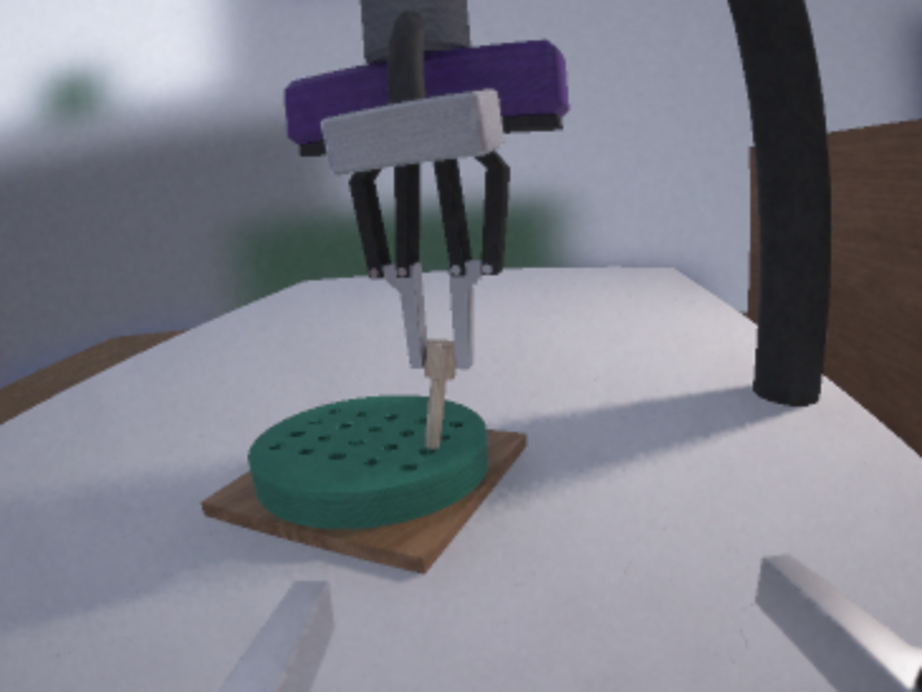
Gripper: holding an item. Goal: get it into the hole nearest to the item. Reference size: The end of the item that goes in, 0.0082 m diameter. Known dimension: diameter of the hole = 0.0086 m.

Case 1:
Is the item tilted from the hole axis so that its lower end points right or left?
Left
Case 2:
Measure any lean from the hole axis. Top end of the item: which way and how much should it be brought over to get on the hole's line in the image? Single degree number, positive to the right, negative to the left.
-10°
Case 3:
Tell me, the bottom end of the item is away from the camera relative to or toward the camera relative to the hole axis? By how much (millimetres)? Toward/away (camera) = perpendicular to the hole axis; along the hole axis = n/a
Hard to tell from this view: probably between 3 mm toward and 11 mm away. I'd look again from closer, or from another side.
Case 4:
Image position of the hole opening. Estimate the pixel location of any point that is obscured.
[426, 451]
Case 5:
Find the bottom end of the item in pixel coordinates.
[432, 446]
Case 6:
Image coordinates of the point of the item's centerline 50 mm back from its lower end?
[441, 355]
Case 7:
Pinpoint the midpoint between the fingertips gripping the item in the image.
[442, 365]
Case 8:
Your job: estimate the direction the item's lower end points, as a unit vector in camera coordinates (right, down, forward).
[-0.10, 0.94, 0.33]
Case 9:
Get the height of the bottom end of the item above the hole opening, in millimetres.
2 mm
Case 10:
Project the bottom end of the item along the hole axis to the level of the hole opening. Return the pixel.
[432, 450]
